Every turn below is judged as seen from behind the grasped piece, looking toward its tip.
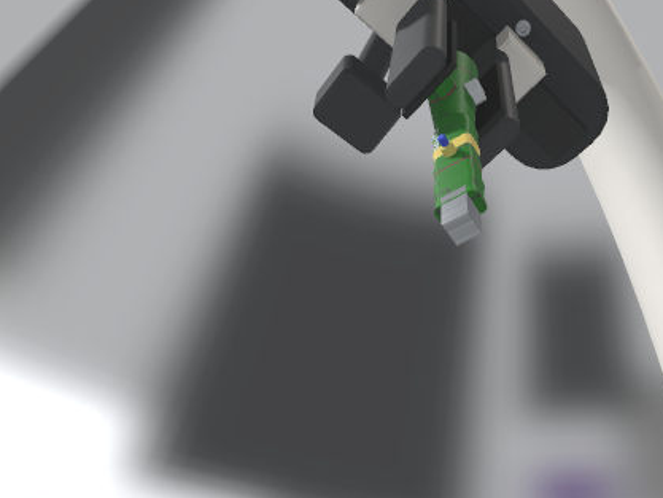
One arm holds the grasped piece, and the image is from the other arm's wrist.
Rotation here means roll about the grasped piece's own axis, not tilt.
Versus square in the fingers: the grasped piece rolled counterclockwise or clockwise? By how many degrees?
17 deg counterclockwise
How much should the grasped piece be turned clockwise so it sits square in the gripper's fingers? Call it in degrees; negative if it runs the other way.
17
